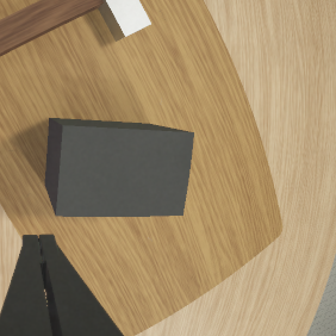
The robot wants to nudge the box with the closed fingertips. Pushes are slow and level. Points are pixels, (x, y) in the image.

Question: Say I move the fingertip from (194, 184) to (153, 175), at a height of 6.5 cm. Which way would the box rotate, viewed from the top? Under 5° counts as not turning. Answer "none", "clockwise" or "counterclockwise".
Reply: none

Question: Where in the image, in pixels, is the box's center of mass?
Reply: (111, 162)

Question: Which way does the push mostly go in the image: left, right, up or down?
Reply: left
